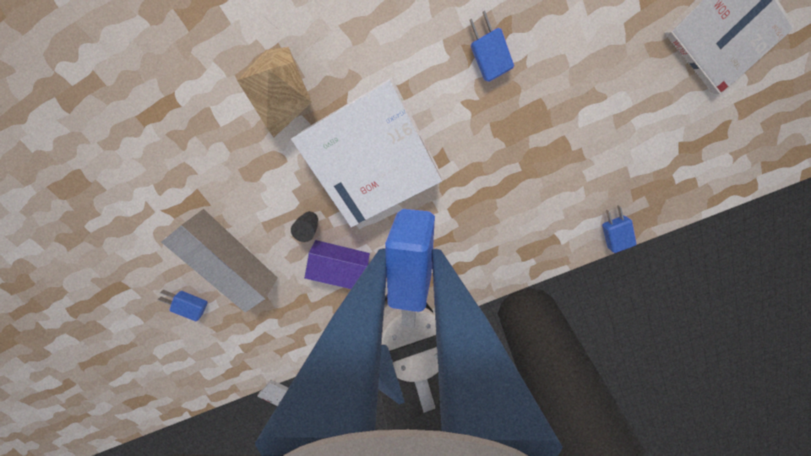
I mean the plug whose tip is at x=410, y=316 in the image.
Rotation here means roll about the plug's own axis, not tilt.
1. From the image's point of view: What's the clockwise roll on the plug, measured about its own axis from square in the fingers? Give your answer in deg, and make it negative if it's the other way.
10
